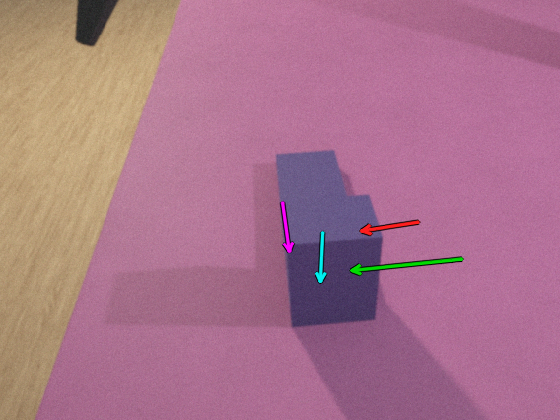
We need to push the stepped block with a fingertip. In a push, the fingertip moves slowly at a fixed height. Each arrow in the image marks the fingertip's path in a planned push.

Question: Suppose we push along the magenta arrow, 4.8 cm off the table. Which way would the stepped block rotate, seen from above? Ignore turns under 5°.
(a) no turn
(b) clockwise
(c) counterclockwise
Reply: c
